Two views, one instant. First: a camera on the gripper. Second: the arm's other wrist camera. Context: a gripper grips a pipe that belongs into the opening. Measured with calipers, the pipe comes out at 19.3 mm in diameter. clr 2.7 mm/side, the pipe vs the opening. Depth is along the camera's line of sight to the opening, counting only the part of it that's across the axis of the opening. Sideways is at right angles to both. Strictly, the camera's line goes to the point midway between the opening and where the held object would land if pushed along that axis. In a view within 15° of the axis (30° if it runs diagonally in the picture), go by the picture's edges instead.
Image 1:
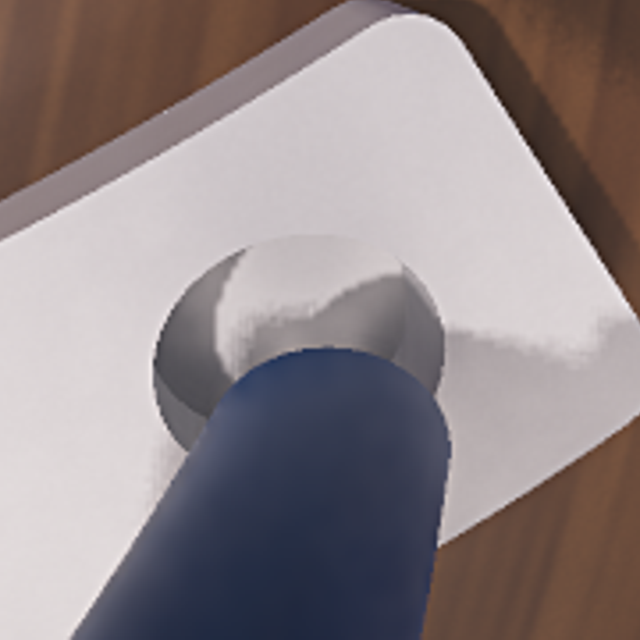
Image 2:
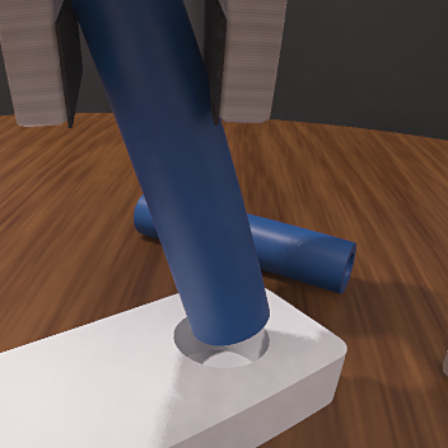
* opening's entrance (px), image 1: (301, 366)
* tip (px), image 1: (327, 452)
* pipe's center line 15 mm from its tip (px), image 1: (296, 535)
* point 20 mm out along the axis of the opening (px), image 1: (344, 455)
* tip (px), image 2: (230, 318)
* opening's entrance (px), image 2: (221, 336)
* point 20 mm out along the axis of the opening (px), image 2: (227, 267)
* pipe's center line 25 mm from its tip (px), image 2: (203, 227)
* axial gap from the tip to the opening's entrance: 9 mm
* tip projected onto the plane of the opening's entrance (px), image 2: (227, 347)
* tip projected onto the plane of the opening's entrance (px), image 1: (309, 413)

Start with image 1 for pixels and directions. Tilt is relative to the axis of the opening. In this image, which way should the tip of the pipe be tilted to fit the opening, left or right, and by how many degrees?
Left, 16 degrees

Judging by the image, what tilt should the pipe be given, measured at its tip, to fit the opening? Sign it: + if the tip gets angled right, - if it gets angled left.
-16°

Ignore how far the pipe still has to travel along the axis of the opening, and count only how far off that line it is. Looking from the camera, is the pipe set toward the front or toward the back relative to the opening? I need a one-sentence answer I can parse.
It is set toward the back.

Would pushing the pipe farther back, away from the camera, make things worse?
Yes

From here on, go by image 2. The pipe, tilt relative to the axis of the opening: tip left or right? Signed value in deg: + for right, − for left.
17

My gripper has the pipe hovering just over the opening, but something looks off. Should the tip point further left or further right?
Further left.
